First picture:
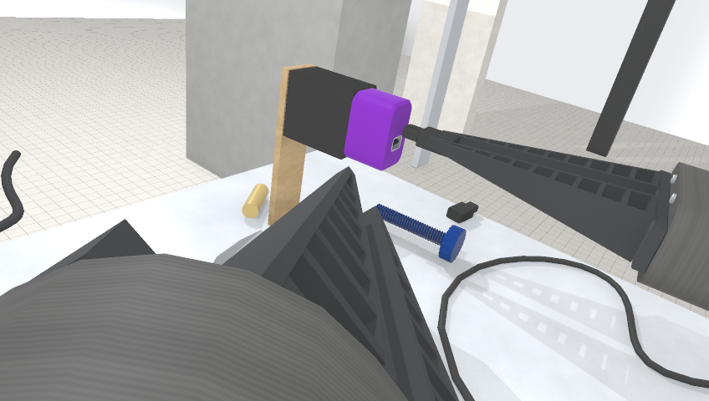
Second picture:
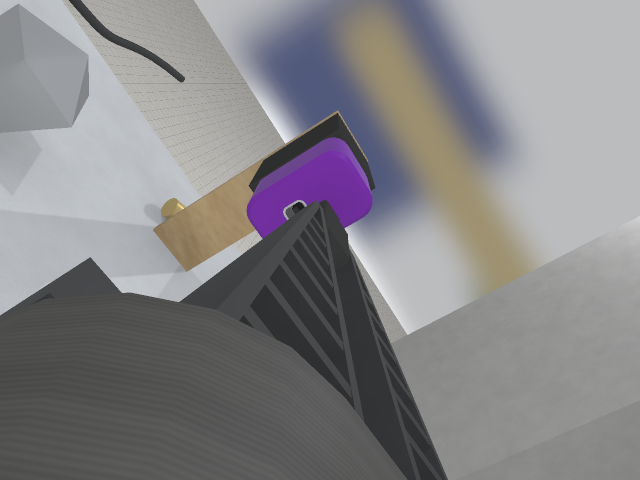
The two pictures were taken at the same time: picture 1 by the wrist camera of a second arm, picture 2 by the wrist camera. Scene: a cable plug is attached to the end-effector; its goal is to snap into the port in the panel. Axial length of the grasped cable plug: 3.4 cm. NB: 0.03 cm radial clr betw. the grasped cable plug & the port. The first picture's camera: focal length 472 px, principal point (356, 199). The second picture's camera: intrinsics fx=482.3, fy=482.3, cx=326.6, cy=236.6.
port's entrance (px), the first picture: (396, 143)
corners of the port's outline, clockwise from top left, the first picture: (393, 139), (401, 135), (399, 147), (391, 150)
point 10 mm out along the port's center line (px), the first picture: (409, 148)
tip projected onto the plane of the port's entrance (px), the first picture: (402, 128)
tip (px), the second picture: (325, 214)
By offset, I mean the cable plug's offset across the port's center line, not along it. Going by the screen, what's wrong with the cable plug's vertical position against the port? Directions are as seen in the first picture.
It's high
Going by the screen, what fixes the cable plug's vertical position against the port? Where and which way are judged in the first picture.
Bring it lower
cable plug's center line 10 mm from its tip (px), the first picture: (419, 135)
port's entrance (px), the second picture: (300, 217)
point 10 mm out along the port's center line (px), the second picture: (298, 226)
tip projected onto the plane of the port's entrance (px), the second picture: (325, 212)
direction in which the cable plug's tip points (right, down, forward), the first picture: [-0.83, -0.37, 0.42]
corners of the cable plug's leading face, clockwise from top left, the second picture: (309, 208), (326, 198), (341, 221), (324, 231)
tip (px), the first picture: (406, 130)
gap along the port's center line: 3.2 mm
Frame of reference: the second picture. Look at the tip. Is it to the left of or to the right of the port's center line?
right
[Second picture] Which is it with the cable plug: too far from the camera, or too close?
Too close to the camera, 3.3 mm.
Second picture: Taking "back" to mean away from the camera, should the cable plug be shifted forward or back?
back
